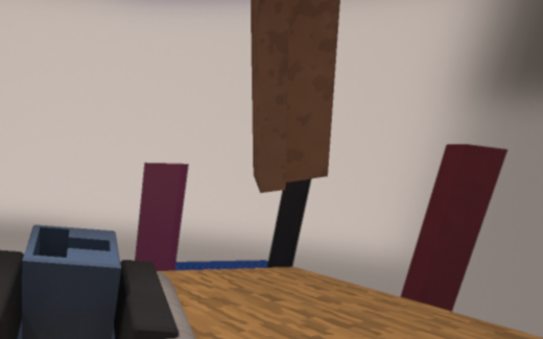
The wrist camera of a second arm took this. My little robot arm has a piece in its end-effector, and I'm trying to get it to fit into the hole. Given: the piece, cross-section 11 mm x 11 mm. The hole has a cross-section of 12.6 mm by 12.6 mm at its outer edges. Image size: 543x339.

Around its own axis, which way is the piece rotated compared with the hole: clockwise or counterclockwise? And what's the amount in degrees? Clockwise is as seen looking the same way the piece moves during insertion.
12° clockwise
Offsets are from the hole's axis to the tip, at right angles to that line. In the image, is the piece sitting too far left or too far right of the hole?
Right
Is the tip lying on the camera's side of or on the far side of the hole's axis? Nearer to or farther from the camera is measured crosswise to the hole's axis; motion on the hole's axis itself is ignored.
far side
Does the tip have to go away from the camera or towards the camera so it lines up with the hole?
towards
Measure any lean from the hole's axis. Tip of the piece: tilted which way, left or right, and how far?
16° to the right
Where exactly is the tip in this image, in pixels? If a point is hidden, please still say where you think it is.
(290, 178)
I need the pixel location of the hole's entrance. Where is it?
(73, 242)
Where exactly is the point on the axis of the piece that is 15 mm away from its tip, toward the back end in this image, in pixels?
(292, 84)
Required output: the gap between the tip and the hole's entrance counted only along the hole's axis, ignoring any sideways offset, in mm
11.8
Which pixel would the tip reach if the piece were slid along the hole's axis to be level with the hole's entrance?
(269, 241)
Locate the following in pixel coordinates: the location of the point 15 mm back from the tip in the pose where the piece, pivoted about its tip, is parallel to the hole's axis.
(321, 82)
